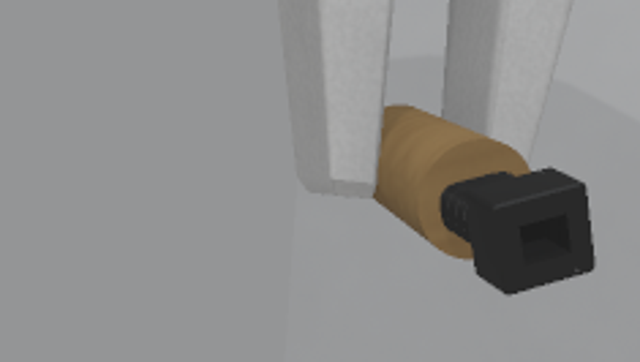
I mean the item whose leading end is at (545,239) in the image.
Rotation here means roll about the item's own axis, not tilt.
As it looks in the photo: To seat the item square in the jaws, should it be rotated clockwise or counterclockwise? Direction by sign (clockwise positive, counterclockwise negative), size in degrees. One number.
20
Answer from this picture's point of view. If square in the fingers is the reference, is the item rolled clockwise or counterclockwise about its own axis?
counterclockwise
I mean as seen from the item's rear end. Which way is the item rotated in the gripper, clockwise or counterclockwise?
clockwise
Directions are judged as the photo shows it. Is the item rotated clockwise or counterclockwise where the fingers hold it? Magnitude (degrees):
counterclockwise, 20°
